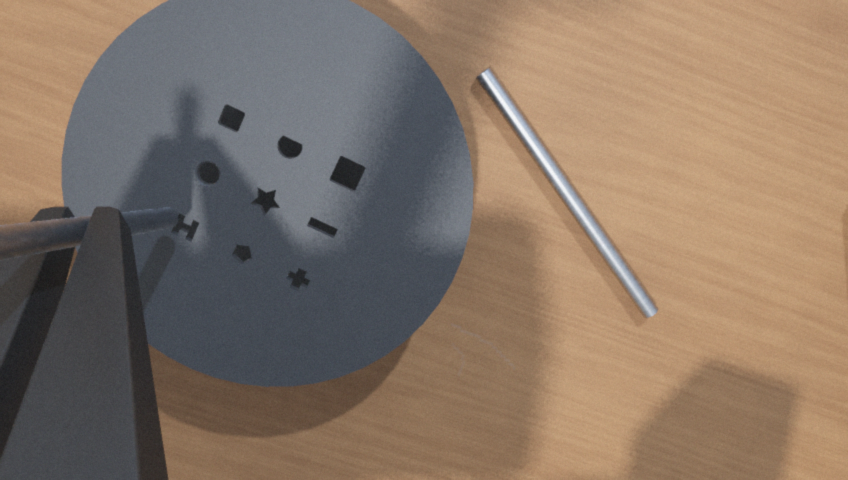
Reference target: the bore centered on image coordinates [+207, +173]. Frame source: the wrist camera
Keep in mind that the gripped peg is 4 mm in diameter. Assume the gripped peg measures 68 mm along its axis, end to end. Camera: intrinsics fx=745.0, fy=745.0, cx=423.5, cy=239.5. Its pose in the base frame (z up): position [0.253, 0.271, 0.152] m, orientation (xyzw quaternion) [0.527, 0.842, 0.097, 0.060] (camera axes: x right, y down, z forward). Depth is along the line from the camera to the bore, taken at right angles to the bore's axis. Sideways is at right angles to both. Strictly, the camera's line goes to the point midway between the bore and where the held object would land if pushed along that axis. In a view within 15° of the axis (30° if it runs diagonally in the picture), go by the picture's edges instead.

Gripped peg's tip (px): (167, 217)
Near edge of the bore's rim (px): (217, 168)
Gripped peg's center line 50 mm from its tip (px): (27, 238)
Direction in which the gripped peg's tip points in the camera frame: [0.00, -0.08, 1.00]
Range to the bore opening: 15.3 cm
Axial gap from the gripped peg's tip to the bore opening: 7.5 mm
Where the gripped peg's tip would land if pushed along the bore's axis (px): (180, 210)
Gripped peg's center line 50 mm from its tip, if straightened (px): (32, 297)

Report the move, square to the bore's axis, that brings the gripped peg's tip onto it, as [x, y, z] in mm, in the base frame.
[-9.1, 2.1, 0.0]

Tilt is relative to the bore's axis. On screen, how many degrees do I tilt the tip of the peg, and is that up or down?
7°, up

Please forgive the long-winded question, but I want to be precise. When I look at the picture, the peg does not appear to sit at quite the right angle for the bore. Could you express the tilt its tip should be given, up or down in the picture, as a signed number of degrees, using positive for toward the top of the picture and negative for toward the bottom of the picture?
+7°

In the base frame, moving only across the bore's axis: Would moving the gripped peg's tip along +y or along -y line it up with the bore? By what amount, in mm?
+y, 2.1 mm

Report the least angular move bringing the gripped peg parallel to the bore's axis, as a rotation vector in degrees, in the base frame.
[-4, 8, 0]

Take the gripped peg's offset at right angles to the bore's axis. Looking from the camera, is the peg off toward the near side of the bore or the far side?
Far side

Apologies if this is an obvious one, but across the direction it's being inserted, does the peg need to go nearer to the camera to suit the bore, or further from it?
nearer

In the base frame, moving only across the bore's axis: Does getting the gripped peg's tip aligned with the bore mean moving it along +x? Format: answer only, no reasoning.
No
